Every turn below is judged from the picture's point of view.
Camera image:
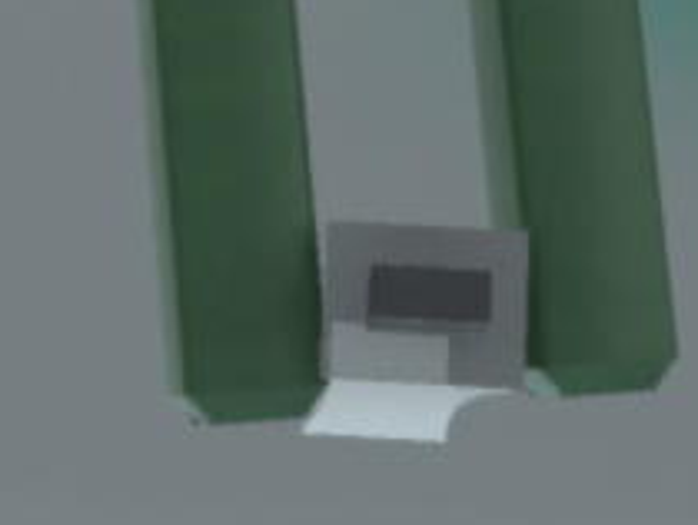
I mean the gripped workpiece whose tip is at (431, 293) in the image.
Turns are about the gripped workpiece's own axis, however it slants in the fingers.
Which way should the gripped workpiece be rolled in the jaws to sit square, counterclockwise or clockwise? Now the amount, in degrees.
counterclockwise, 8°
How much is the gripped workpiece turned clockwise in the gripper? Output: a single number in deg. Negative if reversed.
8
